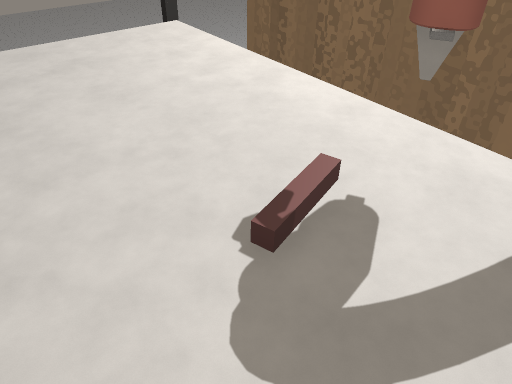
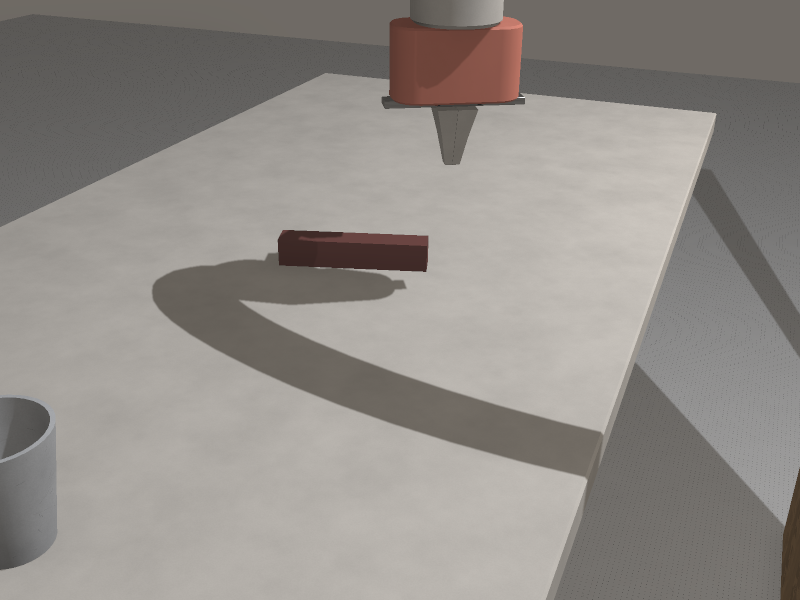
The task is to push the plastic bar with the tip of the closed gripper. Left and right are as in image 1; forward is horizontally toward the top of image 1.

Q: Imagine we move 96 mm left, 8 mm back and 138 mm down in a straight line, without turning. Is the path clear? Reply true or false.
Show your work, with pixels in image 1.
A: Path of the gripper's tip: [425, 78] to [309, 198]
Height above the table: 127 mm to -11 mm
After 124 mm, a finger hits the plastic bar at [333, 168].
Answer: false
